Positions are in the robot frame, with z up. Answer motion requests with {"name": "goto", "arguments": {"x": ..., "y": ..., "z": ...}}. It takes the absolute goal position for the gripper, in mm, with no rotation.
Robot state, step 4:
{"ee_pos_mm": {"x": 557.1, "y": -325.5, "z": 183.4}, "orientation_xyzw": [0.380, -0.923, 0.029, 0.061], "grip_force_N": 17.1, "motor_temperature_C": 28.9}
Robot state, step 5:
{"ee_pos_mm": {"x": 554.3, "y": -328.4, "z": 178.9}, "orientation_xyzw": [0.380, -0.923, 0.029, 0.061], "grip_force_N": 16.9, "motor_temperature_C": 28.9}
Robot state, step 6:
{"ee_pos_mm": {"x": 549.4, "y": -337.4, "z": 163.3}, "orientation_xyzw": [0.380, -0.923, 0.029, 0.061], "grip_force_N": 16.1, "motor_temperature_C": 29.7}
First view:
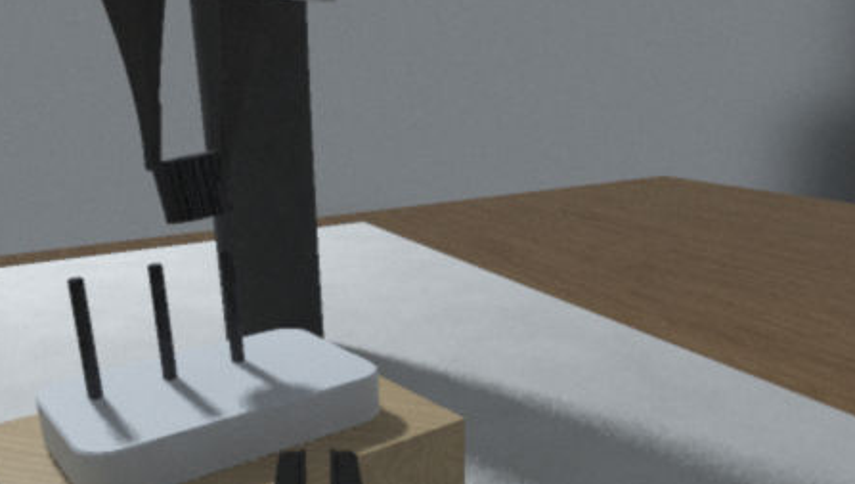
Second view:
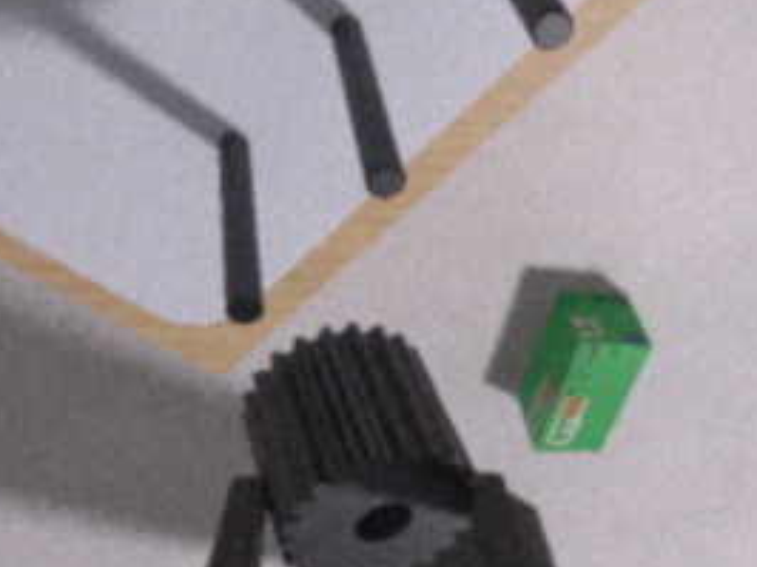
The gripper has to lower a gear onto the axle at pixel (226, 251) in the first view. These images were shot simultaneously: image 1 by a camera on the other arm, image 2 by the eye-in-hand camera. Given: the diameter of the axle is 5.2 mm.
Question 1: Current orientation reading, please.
[0.380, -0.923, 0.029, 0.061]
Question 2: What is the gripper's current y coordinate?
-337.4
